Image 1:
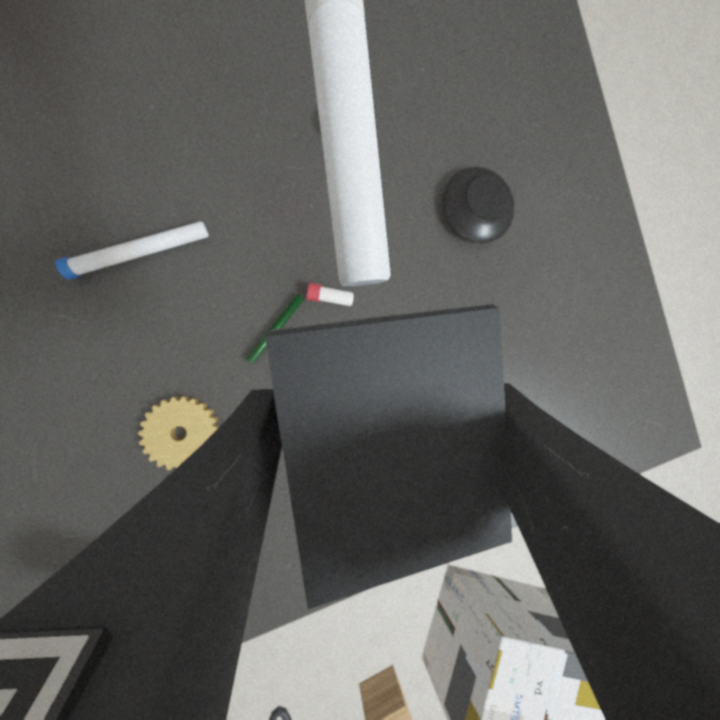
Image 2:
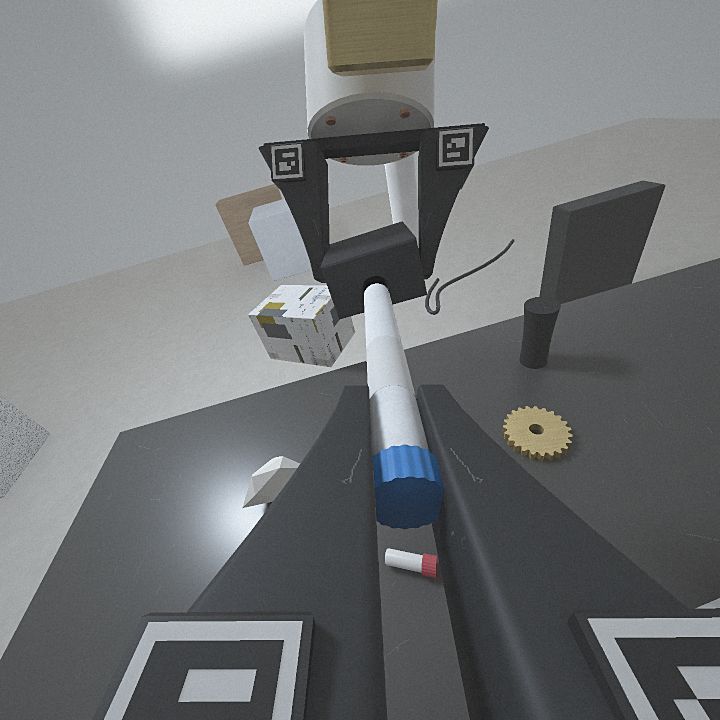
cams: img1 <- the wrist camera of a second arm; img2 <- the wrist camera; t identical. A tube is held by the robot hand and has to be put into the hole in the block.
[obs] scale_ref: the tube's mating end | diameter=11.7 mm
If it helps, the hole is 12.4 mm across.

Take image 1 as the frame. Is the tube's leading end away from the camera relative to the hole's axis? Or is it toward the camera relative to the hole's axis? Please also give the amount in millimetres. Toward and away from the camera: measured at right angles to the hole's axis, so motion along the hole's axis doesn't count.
away, 0.2 mm
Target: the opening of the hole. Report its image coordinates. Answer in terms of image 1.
(368, 318)
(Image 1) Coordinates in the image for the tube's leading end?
(365, 282)
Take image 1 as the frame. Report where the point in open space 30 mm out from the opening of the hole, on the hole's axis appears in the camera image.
(353, 182)
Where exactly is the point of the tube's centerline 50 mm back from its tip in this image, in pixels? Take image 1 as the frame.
(338, 41)
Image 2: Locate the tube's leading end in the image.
(376, 295)
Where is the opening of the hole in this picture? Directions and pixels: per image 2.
(375, 289)
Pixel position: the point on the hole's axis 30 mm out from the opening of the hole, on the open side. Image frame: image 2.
(379, 313)
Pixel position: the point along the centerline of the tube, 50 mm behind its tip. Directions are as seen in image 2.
(384, 348)
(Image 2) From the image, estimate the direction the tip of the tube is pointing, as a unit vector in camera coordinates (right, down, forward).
[0.00, -0.52, 0.86]
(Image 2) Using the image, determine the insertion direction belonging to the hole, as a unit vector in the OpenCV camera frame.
[0.00, -0.51, 0.86]
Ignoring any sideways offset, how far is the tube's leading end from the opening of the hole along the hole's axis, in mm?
8.2 mm
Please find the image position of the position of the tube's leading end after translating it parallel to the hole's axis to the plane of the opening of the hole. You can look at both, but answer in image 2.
(375, 289)
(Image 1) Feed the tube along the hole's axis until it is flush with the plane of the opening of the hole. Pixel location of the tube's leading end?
(369, 318)
